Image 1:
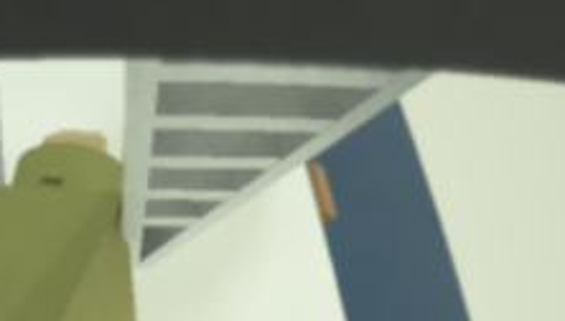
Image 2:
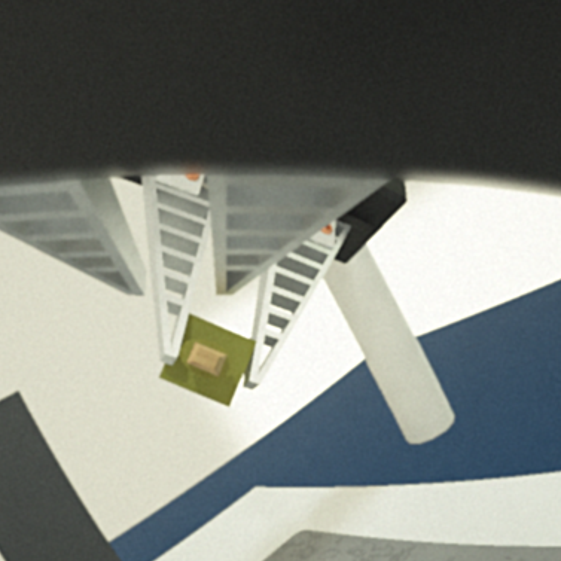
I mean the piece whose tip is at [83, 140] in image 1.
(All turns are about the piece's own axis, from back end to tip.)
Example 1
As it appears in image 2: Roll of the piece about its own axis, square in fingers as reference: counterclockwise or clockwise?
clockwise
